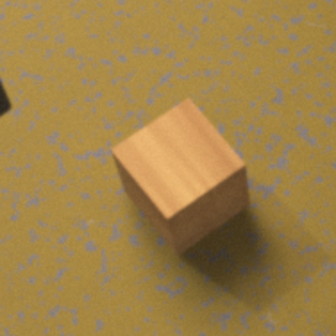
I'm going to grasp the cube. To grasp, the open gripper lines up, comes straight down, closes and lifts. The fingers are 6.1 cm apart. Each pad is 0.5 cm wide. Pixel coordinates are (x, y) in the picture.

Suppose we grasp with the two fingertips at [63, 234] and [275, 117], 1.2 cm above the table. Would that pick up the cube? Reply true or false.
true
